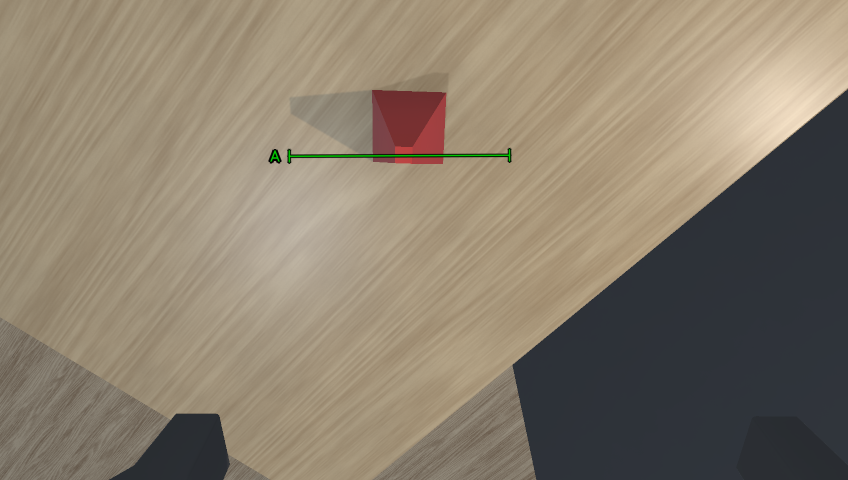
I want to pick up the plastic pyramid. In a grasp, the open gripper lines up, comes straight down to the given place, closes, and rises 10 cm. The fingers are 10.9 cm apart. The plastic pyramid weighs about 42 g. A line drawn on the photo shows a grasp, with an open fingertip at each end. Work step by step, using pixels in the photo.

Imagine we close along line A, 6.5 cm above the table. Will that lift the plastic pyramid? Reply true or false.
Open fingertips: (289, 156) and (509, 155)
Way in: clear.
Between the pads: nothing. They close 0.6 cm short of it.
Answer: false
